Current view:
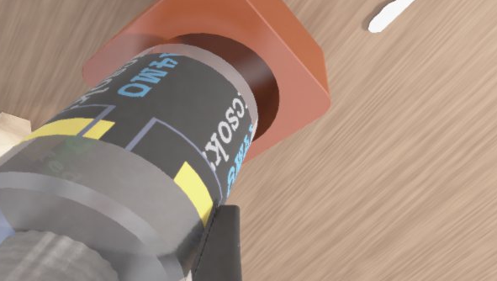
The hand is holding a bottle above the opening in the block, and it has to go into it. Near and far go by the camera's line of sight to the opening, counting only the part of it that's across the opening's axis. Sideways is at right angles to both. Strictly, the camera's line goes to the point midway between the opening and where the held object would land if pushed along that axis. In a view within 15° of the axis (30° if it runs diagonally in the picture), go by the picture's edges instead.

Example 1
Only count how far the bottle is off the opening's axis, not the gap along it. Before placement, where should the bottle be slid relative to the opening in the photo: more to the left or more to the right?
It should be slid more to the right.

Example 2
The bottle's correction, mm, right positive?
5 mm

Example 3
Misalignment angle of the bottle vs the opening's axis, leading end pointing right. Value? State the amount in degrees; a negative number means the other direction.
9

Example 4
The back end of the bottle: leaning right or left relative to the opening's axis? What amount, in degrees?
left, 9 deg

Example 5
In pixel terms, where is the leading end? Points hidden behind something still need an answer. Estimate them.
(191, 105)

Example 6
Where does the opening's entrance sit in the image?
(209, 97)

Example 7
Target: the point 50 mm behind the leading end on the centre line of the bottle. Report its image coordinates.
(111, 208)

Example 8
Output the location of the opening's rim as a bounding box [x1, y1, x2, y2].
[136, 33, 279, 150]

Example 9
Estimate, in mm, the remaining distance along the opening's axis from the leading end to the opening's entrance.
8 mm

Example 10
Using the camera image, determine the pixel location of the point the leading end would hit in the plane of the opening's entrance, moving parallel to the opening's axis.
(196, 94)
